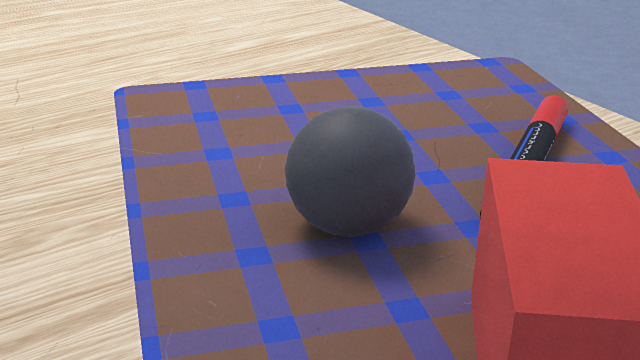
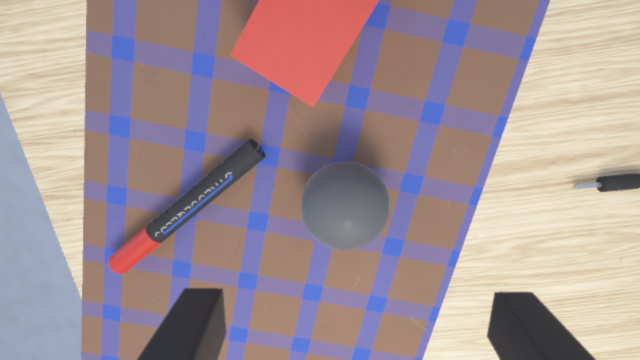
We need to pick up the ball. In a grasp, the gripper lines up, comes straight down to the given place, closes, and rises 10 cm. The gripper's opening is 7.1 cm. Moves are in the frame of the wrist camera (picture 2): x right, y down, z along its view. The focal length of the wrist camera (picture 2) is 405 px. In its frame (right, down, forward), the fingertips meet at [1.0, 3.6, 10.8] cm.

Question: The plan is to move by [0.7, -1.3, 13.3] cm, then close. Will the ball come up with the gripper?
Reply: No.

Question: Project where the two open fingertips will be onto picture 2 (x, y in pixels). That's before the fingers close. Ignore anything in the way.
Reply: [289, 216] and [408, 218]
